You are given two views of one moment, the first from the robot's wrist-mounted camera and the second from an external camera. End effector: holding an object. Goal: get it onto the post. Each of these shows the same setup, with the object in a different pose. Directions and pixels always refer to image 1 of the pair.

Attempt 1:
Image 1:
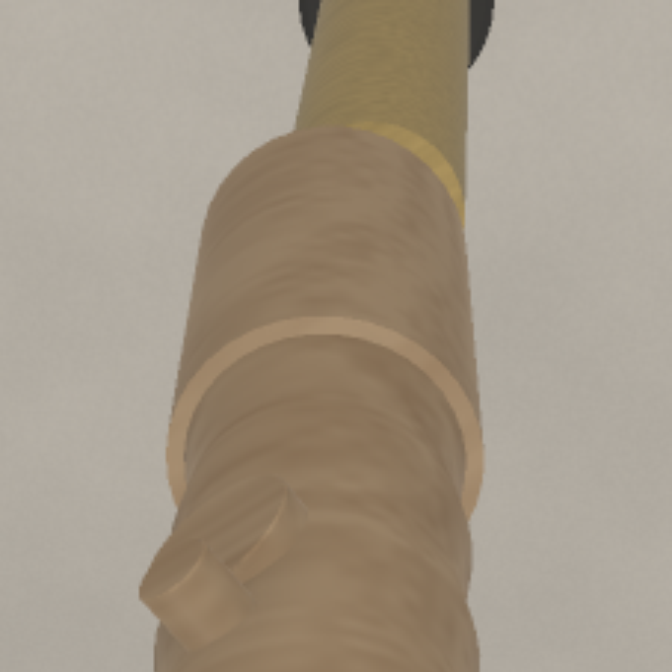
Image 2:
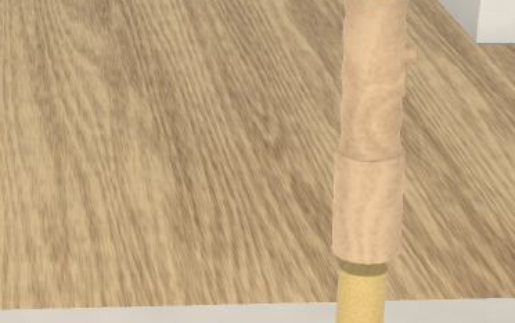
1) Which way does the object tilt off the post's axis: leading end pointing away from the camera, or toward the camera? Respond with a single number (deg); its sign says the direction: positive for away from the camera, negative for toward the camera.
0

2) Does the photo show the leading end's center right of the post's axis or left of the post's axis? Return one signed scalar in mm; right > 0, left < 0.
-1.7

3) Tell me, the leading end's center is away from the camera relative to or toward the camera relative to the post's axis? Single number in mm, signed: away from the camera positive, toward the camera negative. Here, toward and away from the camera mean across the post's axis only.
1.4

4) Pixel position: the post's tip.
(371, 216)

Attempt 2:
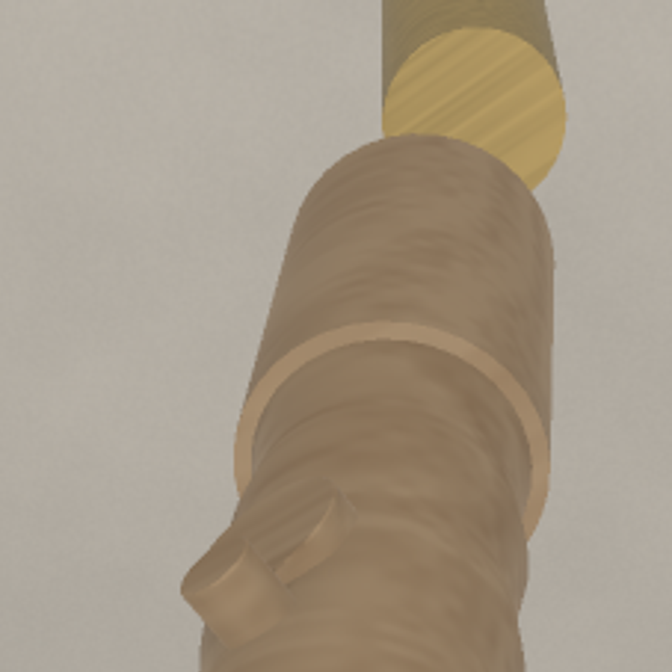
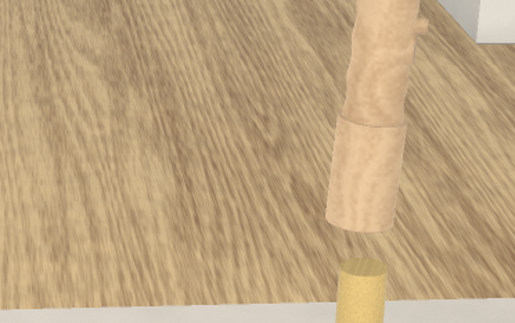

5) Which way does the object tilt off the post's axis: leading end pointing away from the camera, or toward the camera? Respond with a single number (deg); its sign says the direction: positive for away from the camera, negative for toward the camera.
1

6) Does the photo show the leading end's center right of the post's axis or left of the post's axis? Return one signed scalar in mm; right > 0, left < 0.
-3.4

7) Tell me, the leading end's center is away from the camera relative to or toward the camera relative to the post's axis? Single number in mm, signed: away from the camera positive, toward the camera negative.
4.4

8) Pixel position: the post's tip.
(474, 123)

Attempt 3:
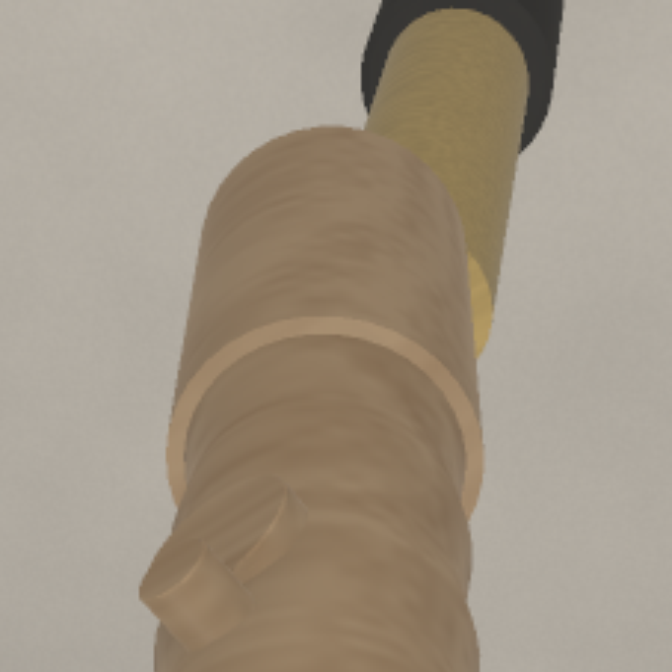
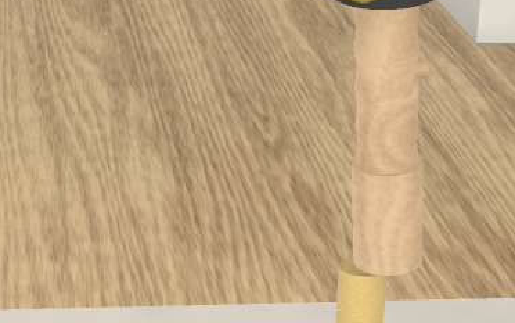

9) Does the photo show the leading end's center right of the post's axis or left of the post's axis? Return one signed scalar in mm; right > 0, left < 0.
-4.2

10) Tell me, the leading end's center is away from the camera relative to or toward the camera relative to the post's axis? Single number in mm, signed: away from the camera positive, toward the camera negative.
-2.4

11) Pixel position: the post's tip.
(401, 311)

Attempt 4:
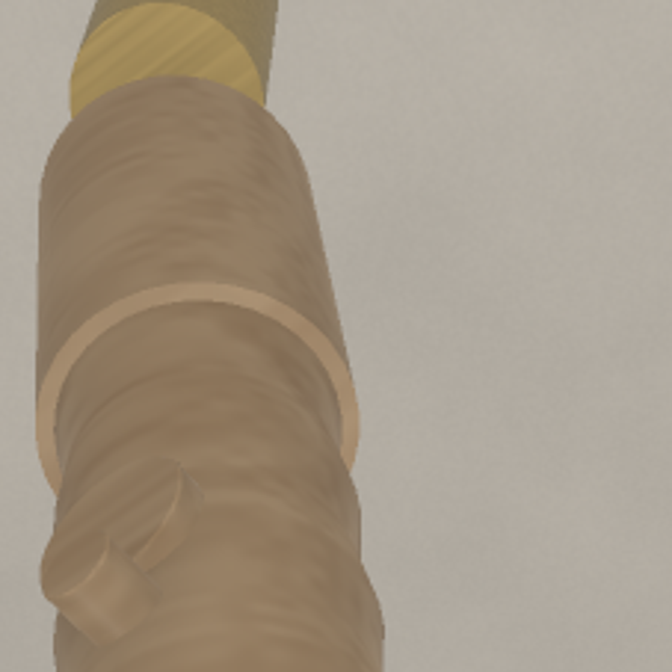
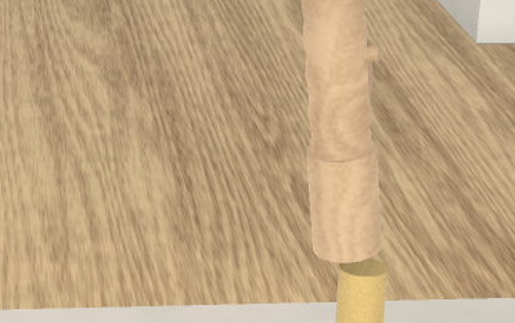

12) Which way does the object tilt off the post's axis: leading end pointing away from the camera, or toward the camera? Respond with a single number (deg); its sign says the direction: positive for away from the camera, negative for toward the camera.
-1

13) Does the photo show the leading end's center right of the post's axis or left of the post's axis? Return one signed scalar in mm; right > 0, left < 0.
1.6

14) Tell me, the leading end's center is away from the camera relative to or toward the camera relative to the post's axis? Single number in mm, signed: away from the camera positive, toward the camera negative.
4.1

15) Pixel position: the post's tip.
(167, 105)

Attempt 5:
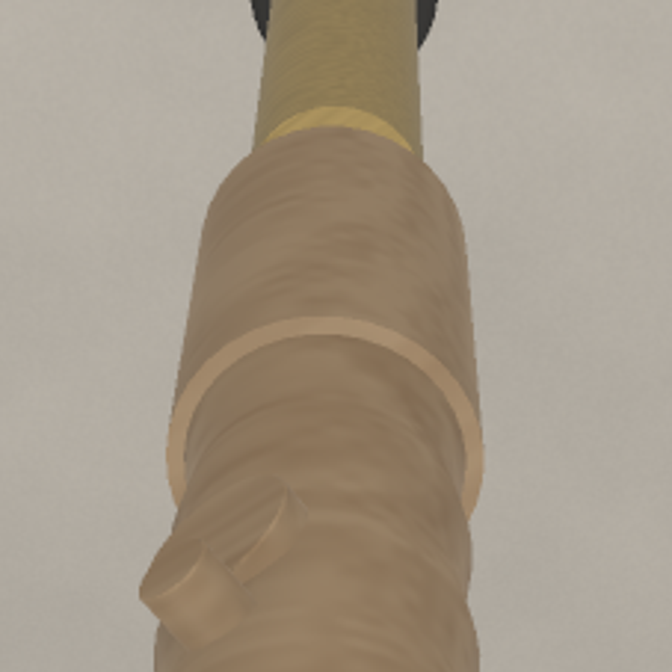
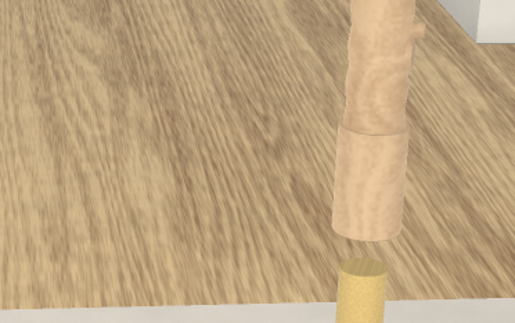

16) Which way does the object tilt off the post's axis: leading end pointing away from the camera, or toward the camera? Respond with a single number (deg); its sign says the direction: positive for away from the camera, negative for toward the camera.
0

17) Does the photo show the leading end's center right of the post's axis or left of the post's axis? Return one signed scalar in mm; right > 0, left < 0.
0.0

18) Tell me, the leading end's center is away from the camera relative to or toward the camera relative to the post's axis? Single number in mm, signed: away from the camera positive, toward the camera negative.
0.0

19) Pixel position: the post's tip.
(335, 196)

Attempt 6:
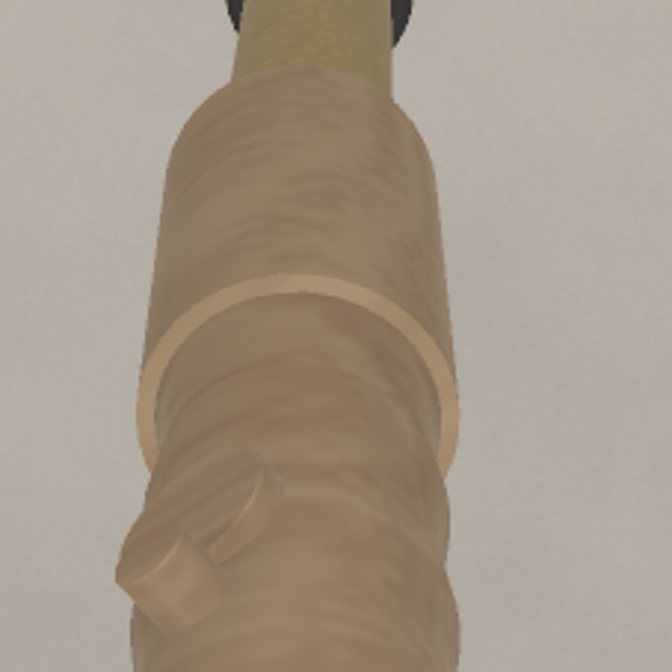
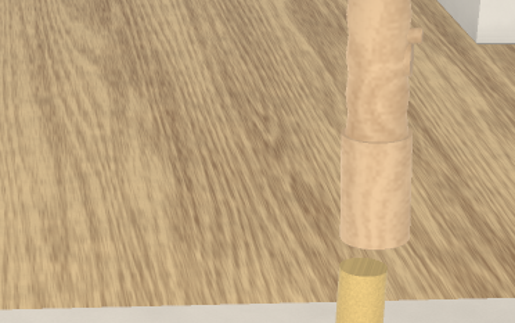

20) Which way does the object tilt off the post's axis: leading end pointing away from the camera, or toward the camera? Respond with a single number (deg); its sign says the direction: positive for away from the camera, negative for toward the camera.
-3

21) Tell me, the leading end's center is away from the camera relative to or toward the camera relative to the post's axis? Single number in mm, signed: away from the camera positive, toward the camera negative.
-2.5

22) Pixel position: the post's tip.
(304, 194)
